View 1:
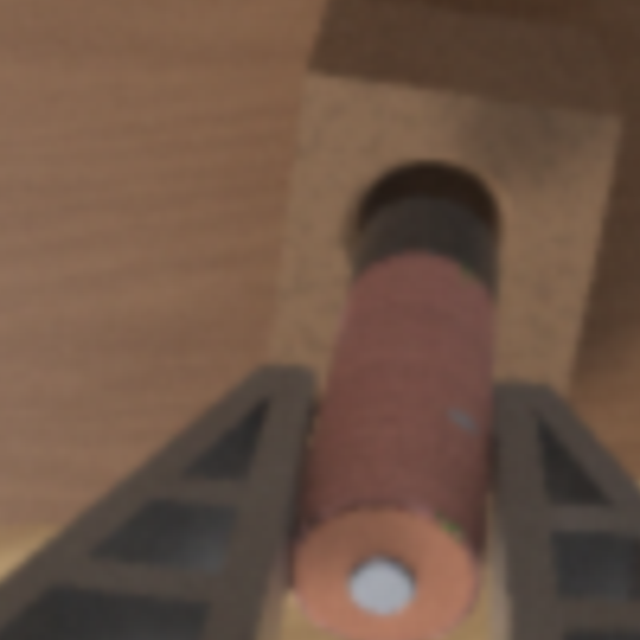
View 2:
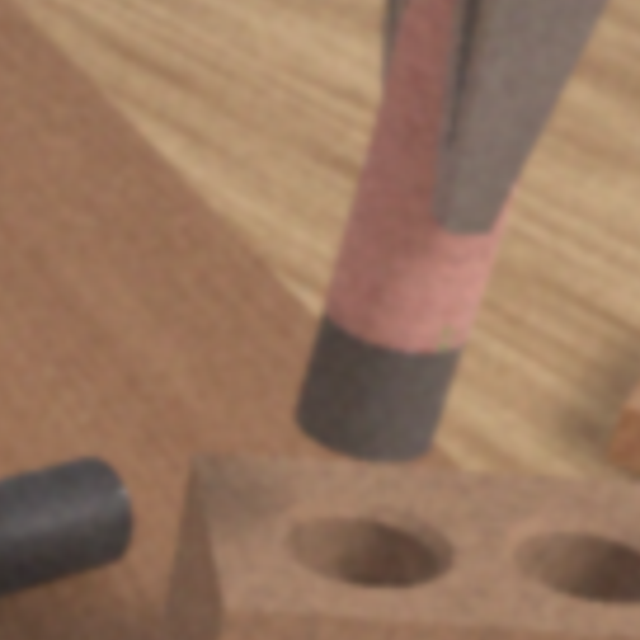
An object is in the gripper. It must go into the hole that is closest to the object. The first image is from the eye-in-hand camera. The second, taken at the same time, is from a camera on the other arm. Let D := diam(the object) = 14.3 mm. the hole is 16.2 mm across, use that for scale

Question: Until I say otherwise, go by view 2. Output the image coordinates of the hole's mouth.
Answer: x=363, y=542
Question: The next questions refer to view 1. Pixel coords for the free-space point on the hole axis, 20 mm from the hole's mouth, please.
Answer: x=424, y=317
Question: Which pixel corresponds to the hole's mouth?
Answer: x=428, y=233
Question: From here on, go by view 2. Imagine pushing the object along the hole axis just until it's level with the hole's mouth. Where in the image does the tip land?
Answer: x=337, y=542
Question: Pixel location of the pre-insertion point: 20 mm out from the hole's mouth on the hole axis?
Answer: x=404, y=364
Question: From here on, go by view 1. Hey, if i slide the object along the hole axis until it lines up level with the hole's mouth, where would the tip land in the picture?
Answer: x=430, y=210
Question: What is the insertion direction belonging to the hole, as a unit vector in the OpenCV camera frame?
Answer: [0.09, -0.26, 0.96]
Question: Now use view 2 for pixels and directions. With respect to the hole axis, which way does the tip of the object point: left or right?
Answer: Left
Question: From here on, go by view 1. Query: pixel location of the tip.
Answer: x=427, y=259
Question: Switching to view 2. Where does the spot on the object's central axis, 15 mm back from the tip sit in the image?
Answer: x=403, y=292
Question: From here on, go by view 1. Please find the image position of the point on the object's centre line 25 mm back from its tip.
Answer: x=409, y=394
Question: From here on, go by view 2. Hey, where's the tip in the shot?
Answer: x=362, y=430
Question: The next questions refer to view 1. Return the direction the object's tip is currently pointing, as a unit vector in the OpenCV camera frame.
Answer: [0.12, -0.31, 0.94]
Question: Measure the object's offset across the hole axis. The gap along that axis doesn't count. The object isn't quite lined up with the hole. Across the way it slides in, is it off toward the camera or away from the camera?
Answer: toward
